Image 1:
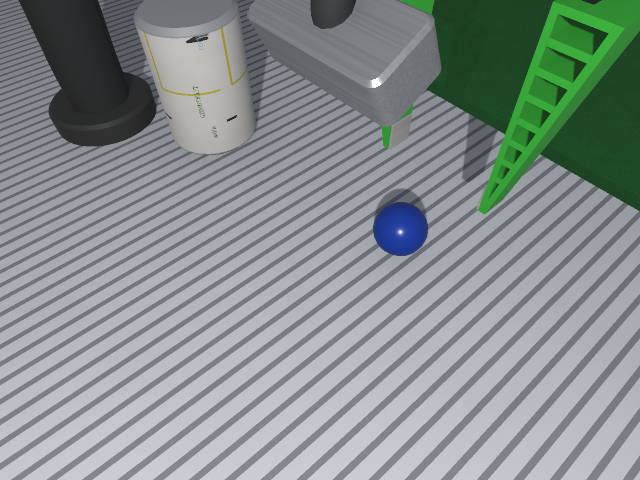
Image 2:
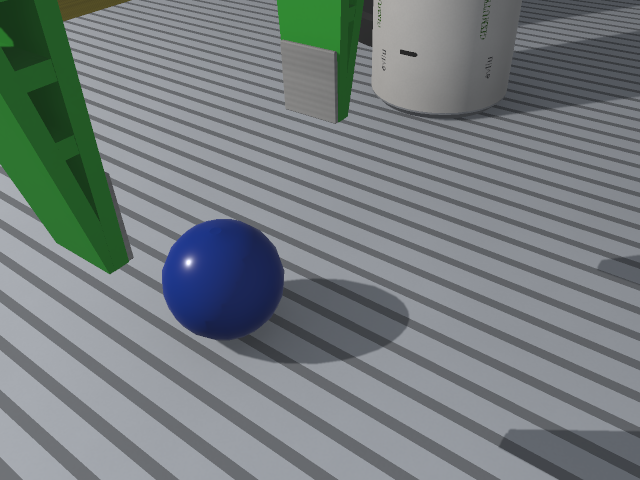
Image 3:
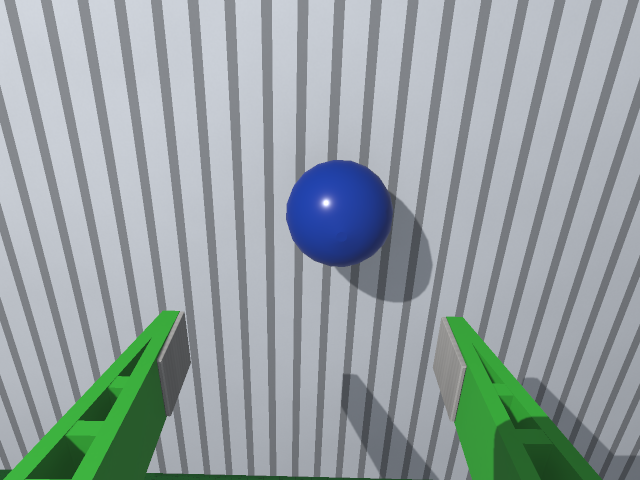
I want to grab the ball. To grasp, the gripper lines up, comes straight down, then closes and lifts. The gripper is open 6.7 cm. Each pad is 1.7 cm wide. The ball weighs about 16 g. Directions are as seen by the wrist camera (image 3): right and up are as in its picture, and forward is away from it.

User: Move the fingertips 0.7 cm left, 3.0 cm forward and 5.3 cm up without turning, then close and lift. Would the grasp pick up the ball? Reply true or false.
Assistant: false
